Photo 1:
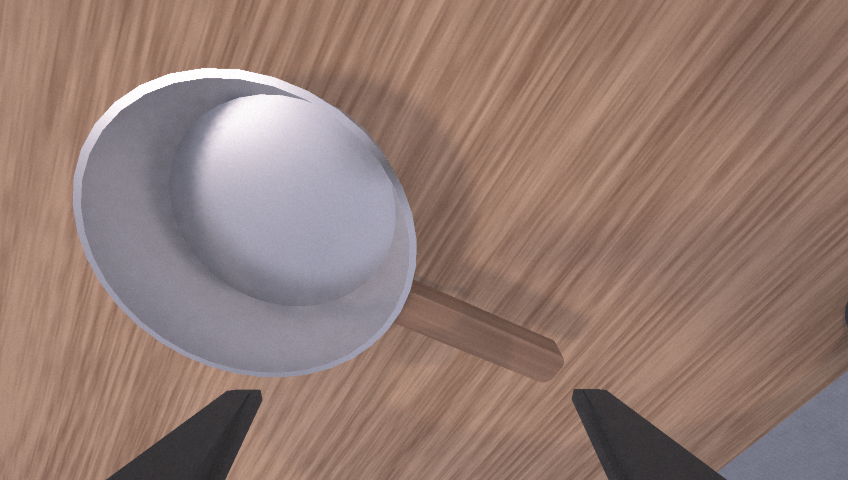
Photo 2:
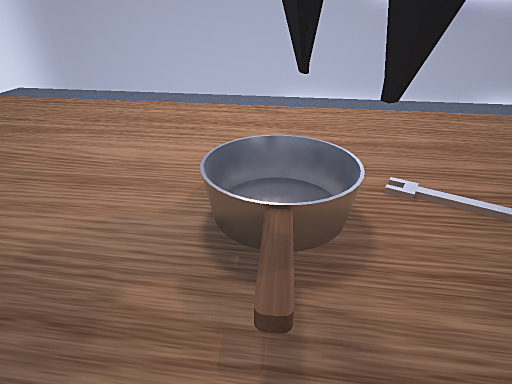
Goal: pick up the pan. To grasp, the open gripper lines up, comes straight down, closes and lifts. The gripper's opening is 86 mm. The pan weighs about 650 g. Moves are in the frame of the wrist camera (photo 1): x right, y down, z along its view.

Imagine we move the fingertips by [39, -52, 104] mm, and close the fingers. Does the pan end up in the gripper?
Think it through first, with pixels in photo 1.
Open fingertips: [414, 223] and [571, 224]
Their height above the table: 32 mm
Way in: a finger hits the pan at [409, 238].
Answer: No

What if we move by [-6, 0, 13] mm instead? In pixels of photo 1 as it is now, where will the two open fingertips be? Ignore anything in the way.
[260, 377] and [536, 376]

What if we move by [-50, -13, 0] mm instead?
[83, 348] and [394, 348]
